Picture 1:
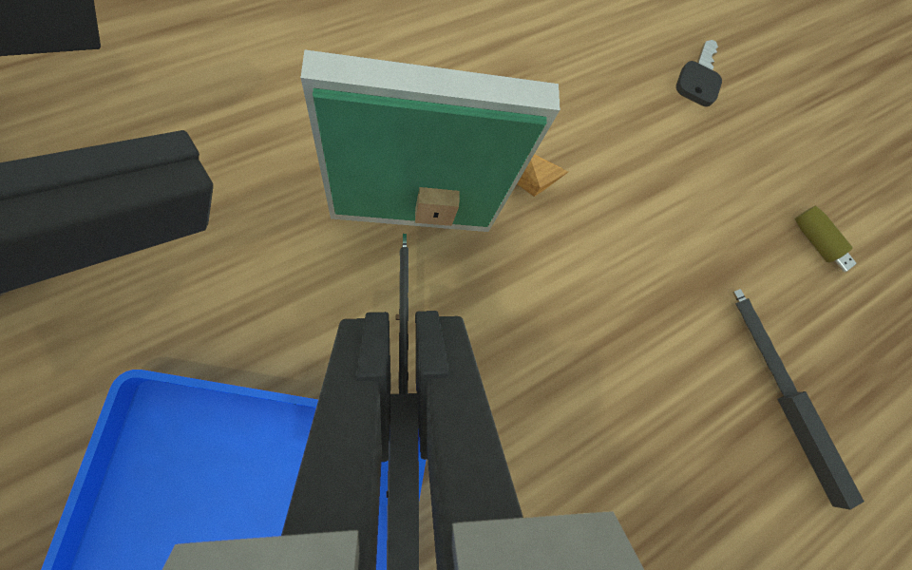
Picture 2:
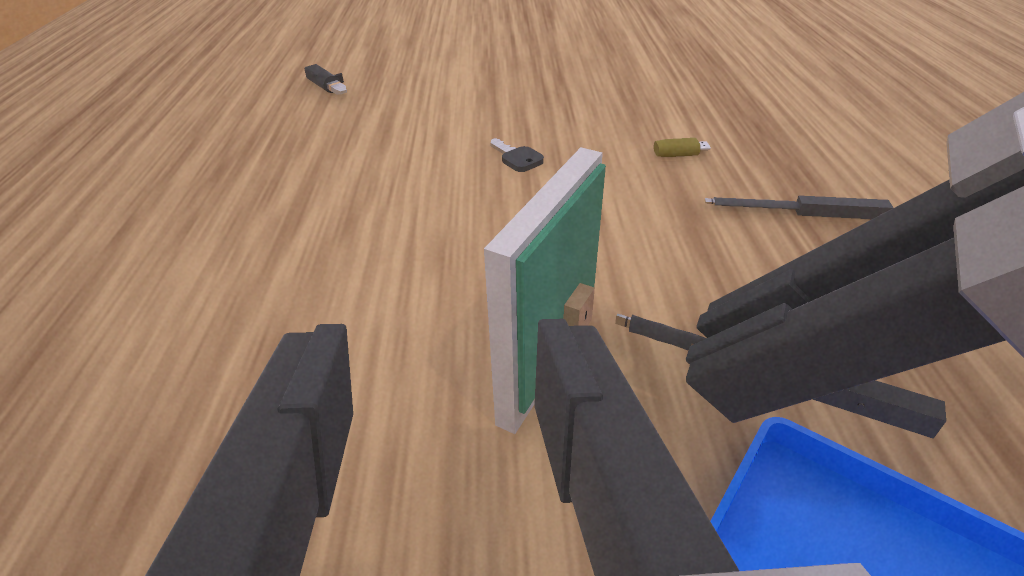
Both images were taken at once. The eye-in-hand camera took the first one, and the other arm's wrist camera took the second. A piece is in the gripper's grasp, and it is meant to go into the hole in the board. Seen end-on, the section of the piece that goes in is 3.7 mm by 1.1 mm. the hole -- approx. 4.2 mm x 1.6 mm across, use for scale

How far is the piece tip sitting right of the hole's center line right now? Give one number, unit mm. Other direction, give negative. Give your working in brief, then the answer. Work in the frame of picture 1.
Leading end at (404, 235), hole at (436, 215)
Gap along the axis ≈ 14.5 mm
Pushed straight in, it lands at (406, 192)
Its miss has a component of 30.4 px left
Scale that way ≈ 3.05 px/mm
Offset = 30.4 / 3.05 = 10.0 mm
=> -10.0
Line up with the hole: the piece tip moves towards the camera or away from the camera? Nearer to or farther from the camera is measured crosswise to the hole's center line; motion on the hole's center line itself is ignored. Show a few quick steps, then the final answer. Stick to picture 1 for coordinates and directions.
Picture 1: leading end at (404, 235), hole at (436, 215)
Picture 2: leading end at (616, 318), hole at (585, 315)
Let g be the gap along the axis, d the offset away from picture 1's camera, and s the offset to the right in picture 1
s ≈ -9.9 mm
In picture 1 it looks 6.6 mm out along the axis: 0.9 g + 0.43 d + 0.01 s = 6.6
In picture 2 it looks -2.2 mm across the axis (down is positive): 0.65 d - 0.76 s = -2.2
Solving: g = 14.6 mm, d = -15.0 mm
=> away
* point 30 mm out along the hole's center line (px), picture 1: (433, 299)
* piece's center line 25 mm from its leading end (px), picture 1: (403, 316)
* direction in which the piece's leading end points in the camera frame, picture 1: [-0.03, -0.96, 0.28]
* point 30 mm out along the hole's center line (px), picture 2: (666, 343)
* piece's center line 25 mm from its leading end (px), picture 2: (693, 342)
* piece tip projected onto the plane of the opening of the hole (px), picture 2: (575, 304)
